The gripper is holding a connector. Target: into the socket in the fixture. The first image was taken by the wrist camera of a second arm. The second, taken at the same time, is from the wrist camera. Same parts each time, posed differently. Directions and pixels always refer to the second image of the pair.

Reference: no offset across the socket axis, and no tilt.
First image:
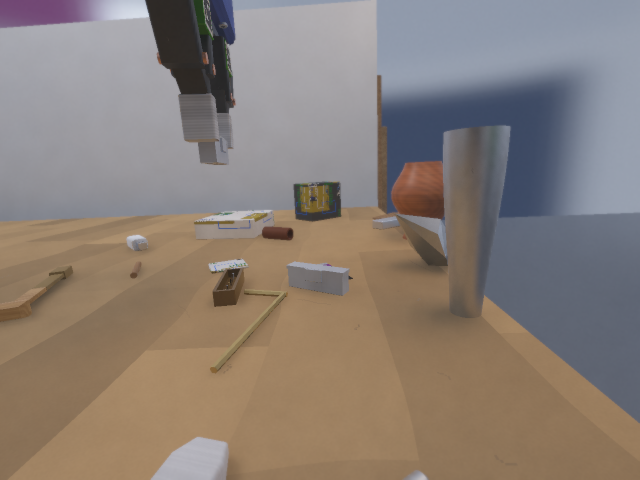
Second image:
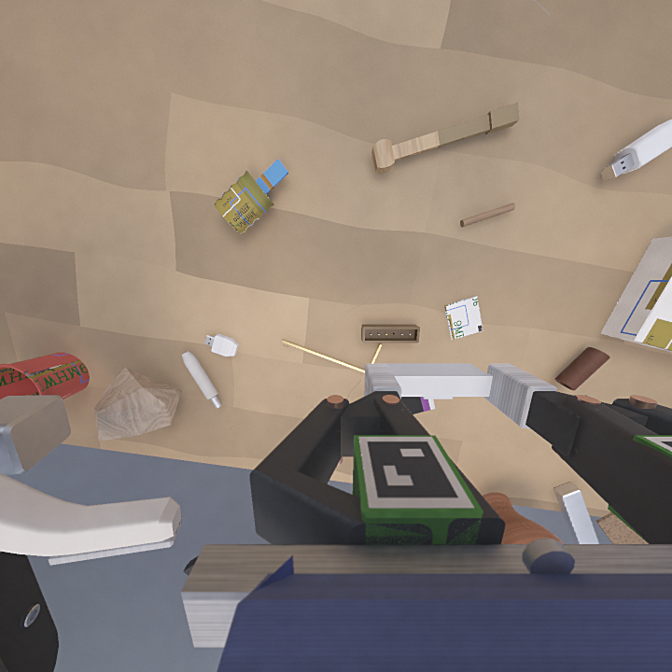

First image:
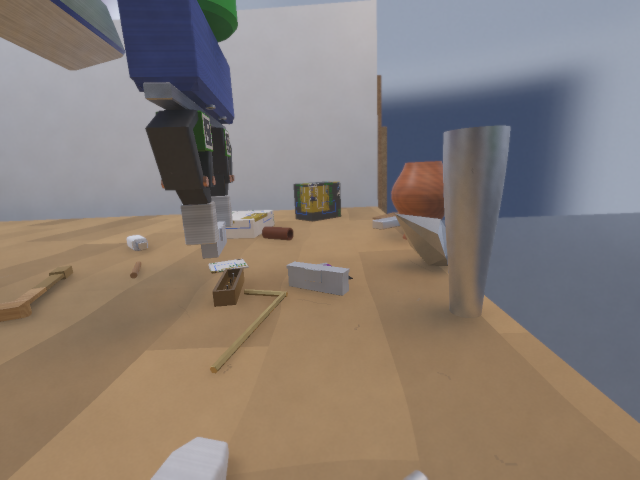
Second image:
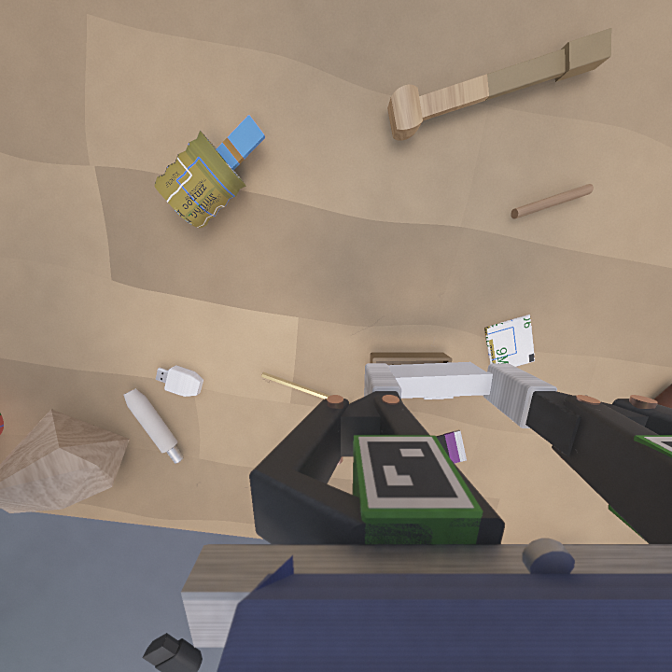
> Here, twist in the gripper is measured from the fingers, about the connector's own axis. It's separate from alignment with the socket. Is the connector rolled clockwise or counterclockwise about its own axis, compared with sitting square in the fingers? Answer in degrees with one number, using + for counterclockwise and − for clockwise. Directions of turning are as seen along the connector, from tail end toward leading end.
3
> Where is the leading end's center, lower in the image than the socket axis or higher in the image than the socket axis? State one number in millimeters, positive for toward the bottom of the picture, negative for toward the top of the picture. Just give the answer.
-6.0
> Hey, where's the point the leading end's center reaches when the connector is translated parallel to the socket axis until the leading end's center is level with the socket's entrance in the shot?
(412, 358)

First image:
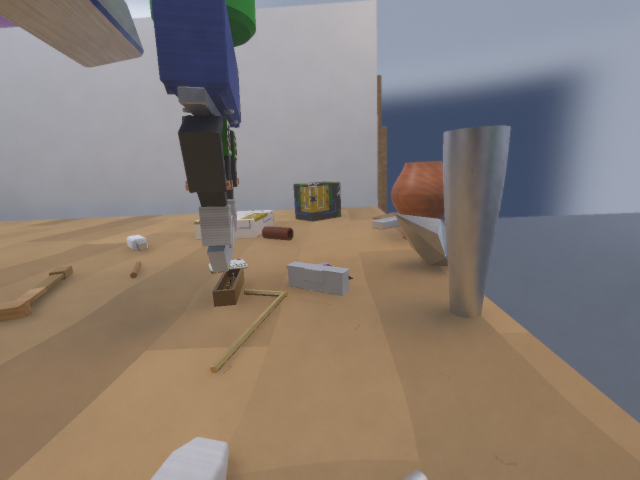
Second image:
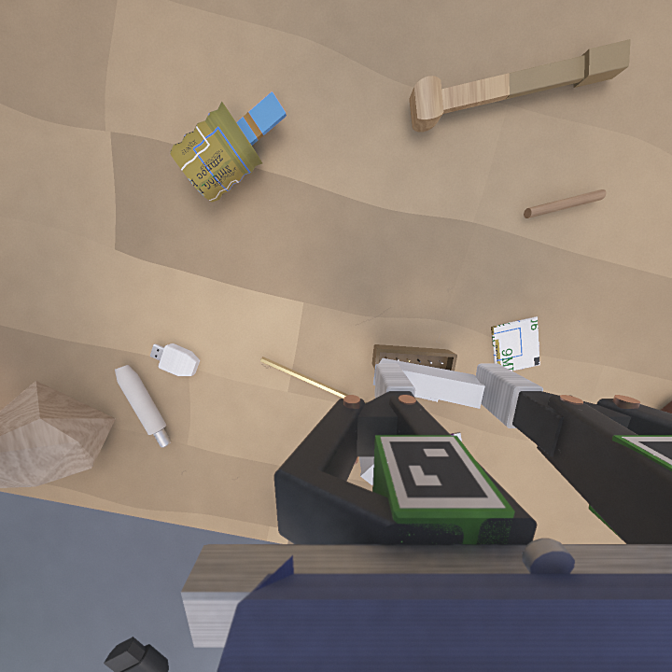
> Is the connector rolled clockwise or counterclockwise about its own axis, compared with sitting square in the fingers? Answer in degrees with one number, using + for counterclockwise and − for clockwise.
-6
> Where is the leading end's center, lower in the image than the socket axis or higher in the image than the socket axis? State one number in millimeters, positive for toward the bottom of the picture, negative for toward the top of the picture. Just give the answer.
-0.2
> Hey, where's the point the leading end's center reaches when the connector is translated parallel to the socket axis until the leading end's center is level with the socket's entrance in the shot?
(411, 362)

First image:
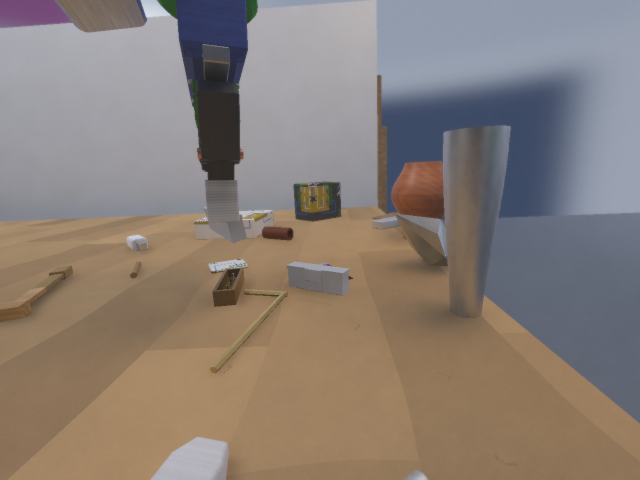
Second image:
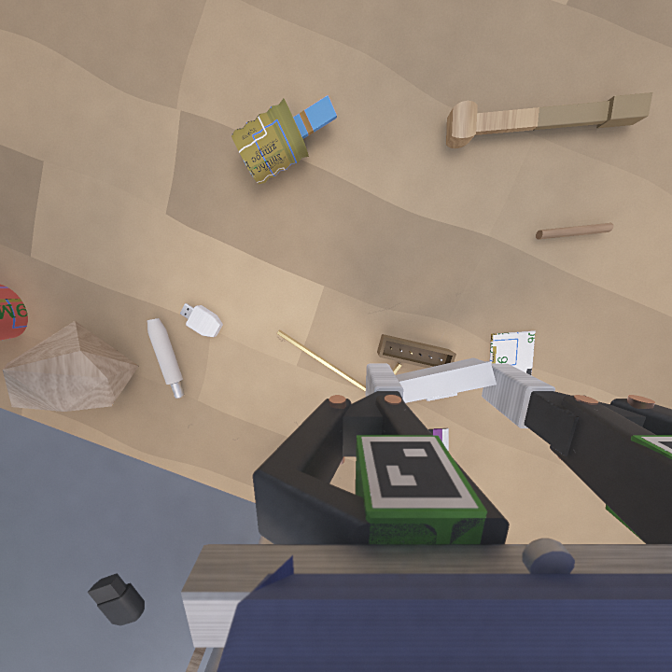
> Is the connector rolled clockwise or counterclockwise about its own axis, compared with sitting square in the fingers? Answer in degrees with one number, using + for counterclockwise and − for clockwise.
15
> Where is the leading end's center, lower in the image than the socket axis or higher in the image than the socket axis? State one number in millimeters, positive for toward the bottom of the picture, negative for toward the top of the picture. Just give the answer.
1.7
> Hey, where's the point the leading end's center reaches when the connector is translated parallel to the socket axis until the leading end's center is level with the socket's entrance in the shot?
(412, 357)

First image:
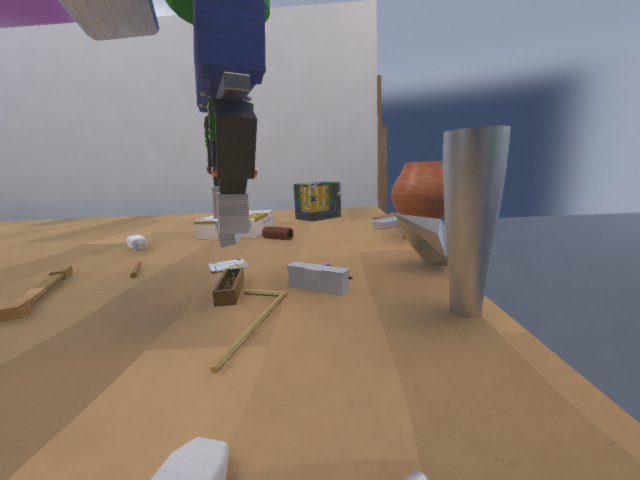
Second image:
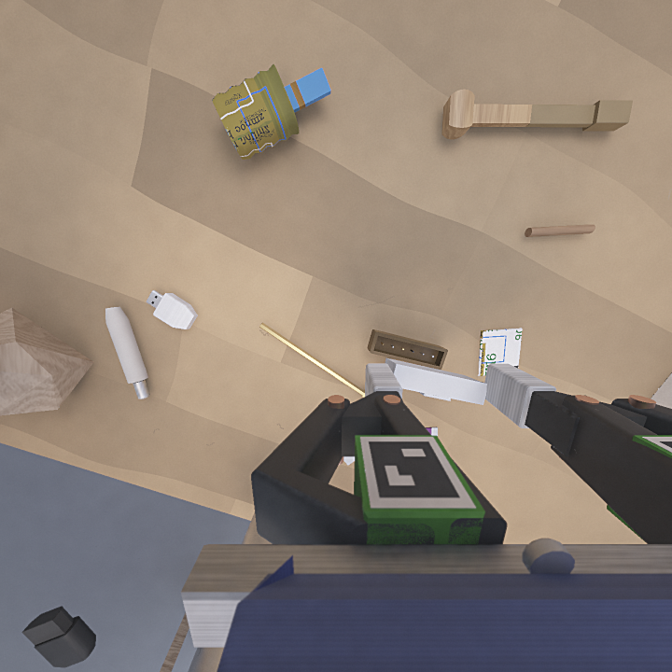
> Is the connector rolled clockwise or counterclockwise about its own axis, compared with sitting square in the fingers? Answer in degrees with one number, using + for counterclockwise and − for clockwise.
-13
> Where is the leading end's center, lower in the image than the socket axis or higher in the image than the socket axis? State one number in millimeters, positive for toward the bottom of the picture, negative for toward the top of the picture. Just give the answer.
5.0
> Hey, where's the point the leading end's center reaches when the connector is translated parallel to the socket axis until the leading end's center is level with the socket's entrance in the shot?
(405, 360)
